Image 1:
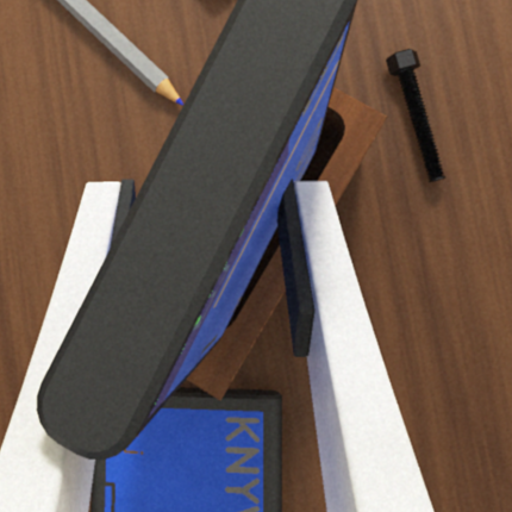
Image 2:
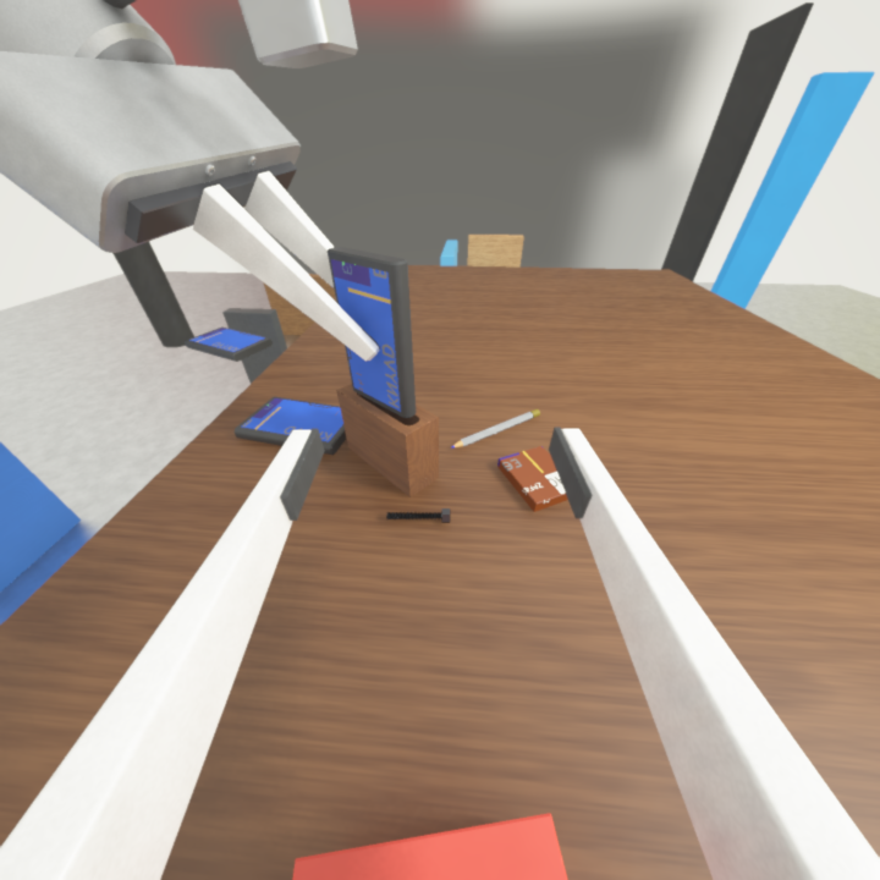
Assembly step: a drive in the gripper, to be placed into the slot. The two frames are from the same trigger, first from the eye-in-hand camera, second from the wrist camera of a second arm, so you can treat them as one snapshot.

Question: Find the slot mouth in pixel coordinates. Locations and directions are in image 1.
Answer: (266, 215)
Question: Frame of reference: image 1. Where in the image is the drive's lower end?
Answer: (248, 232)
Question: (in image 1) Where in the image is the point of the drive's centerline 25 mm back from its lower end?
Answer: (241, 227)
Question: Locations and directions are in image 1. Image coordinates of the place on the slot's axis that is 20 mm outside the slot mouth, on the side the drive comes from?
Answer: (263, 208)
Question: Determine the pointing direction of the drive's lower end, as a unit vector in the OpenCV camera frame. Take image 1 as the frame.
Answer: [0.11, 0.09, 0.99]
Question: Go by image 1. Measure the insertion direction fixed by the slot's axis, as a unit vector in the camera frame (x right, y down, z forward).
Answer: [0.11, 0.10, 0.99]
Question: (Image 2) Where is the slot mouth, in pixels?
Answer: (386, 405)
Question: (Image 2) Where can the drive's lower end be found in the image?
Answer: (383, 401)
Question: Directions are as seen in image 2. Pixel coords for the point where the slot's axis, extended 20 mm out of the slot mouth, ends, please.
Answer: (383, 381)
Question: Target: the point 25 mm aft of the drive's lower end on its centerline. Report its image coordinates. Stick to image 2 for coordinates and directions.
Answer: (379, 371)
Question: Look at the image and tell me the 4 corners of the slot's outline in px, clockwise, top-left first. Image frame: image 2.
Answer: (353, 393), (368, 386), (423, 419), (408, 427)
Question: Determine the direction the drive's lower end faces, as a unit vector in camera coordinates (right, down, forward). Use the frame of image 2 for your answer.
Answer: [0.00, 0.78, 0.63]
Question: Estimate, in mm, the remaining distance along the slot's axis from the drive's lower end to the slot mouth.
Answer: 0 mm
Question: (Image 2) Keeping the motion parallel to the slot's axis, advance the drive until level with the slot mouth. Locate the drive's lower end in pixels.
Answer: (383, 401)
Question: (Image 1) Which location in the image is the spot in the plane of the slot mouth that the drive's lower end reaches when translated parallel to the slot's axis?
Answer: (248, 232)
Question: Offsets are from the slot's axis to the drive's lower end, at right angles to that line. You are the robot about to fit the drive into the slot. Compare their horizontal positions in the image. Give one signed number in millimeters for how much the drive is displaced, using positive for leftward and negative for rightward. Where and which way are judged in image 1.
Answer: +5 mm
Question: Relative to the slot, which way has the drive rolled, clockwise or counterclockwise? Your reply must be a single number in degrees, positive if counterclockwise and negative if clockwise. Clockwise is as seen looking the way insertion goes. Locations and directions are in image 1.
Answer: 4
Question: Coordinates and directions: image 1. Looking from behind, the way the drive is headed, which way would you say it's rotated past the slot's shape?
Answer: Counterclockwise.
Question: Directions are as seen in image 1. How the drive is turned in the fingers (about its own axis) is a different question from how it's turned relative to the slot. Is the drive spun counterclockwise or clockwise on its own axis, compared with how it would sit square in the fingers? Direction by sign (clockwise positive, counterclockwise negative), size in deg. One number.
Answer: 27
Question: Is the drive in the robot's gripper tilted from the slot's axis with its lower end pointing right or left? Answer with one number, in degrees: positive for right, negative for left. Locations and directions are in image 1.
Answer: 0
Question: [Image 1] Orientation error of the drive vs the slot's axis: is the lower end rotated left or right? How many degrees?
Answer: 0°
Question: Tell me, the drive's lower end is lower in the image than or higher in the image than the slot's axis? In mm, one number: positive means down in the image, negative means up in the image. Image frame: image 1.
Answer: 4
